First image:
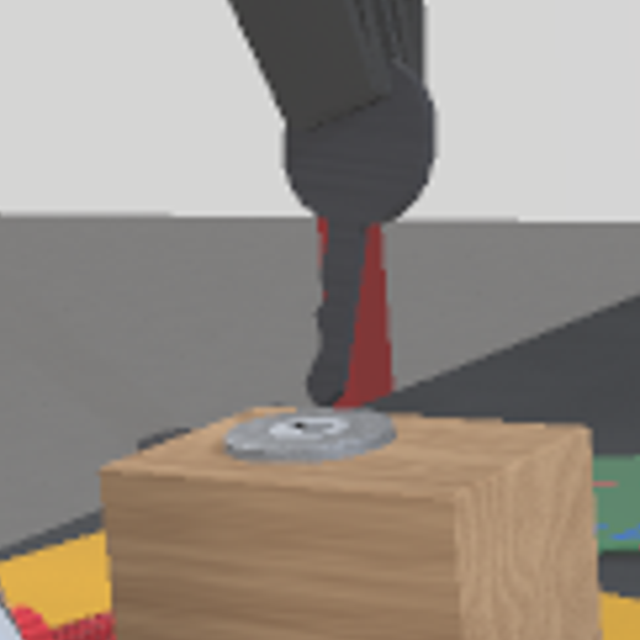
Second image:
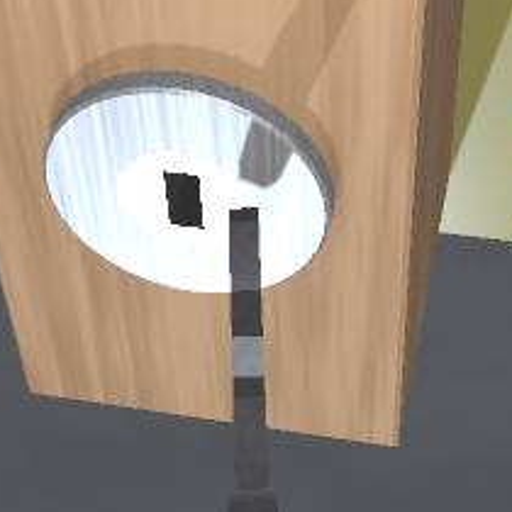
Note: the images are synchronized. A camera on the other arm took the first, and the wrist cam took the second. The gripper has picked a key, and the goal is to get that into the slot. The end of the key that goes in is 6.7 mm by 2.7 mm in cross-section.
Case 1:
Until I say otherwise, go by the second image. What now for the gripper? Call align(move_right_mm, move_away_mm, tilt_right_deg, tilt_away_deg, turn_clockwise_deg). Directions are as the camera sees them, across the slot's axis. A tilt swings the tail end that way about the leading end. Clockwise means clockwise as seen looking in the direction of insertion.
align(-5.6, 2.9, -14, -3, -2)
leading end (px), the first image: (322, 406)
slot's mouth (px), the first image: (309, 427)
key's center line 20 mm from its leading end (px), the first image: (339, 284)
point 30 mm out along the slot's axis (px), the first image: (294, 242)
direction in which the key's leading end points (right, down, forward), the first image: [-0.14, 0.99, 0.02]
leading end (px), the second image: (243, 214)
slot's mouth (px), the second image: (184, 200)
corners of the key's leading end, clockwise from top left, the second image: (228, 208), (258, 207), (258, 220), (228, 221)
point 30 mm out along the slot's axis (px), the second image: (101, 467)
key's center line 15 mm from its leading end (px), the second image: (247, 356)
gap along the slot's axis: 2.0 mm
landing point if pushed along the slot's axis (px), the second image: (248, 197)
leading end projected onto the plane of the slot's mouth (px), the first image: (323, 418)
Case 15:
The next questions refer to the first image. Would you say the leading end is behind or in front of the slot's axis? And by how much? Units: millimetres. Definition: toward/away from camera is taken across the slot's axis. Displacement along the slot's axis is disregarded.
behind, 5.8 mm
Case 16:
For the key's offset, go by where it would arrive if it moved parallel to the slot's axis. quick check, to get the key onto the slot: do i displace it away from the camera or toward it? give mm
toward the camera, 5.8 mm
